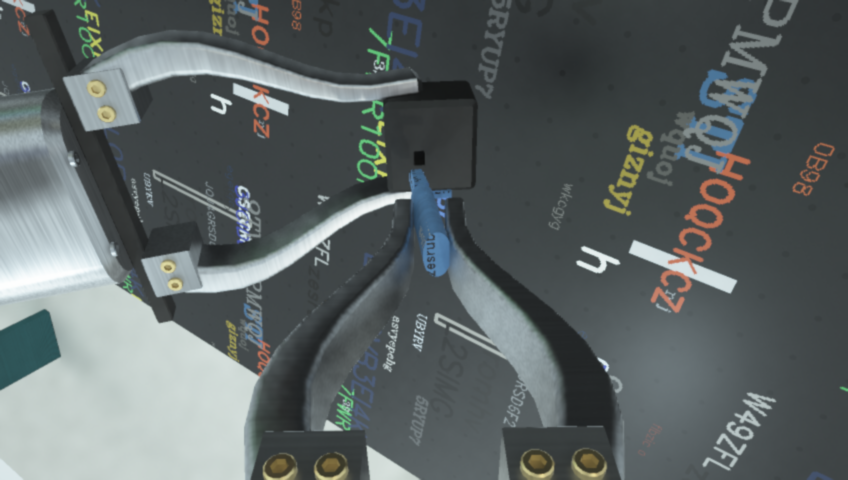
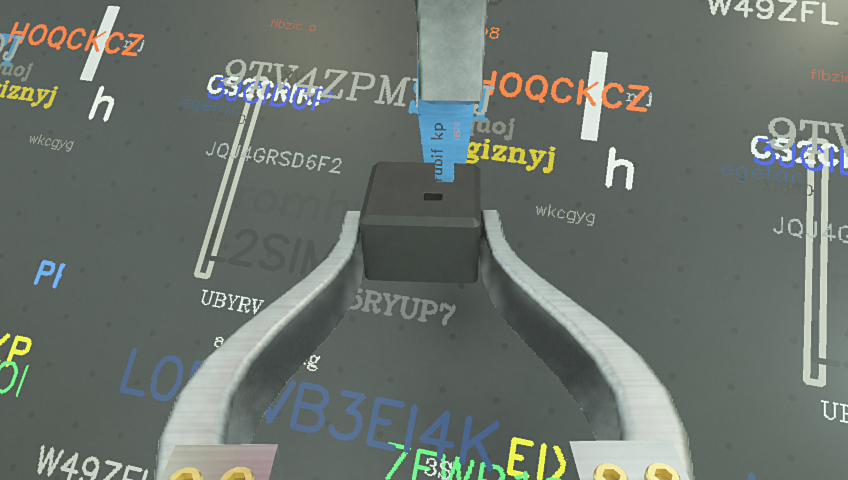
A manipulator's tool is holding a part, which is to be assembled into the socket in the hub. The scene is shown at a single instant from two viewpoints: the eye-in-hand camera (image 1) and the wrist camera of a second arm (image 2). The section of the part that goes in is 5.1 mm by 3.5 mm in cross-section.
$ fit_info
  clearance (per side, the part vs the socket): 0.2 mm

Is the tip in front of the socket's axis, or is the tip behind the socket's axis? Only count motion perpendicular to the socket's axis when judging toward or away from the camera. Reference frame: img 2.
In front

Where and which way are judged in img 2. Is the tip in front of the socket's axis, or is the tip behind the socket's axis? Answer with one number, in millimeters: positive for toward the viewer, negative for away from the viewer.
2

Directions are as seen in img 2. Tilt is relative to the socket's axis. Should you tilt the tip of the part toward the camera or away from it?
away

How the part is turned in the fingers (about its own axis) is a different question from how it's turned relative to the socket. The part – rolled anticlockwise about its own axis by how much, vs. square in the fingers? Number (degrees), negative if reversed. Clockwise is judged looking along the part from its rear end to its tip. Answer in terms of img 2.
0
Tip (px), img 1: (414, 177)
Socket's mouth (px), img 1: (419, 158)
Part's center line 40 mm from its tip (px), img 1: (432, 237)
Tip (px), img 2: (444, 178)
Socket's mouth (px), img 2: (432, 196)
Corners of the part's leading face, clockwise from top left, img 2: (436, 175), (454, 176), (453, 182), (435, 181)
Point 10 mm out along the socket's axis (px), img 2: (432, 166)
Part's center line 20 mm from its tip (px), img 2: (445, 110)
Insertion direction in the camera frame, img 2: [0.02, 0.78, 0.63]
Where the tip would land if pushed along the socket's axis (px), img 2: (444, 200)
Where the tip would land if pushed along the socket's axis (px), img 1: (413, 168)

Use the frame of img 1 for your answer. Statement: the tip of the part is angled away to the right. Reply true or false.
false
